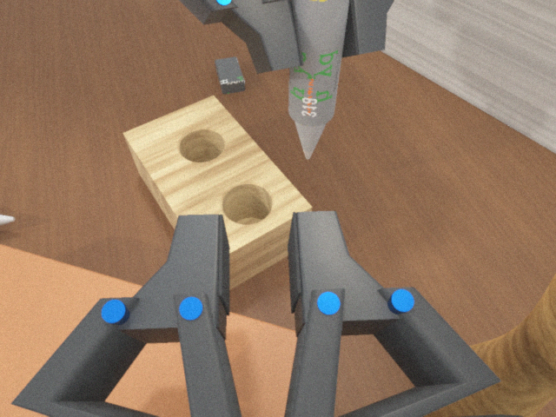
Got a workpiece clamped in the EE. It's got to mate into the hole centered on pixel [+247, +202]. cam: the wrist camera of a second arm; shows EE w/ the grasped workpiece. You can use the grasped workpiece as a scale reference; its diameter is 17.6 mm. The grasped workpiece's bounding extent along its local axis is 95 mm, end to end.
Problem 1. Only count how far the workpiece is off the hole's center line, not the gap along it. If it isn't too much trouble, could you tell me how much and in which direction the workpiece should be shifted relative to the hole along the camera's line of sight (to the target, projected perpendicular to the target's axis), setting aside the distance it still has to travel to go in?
23.4 mm toward the camera
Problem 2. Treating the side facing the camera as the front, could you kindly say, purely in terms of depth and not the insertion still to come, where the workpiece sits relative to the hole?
Behind it
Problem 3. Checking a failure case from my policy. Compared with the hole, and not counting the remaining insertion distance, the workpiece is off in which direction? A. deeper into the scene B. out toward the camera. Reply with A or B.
A
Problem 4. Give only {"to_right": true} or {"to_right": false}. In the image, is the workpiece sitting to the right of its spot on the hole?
{"to_right": true}
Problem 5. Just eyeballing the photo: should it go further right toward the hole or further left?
It should go further left.
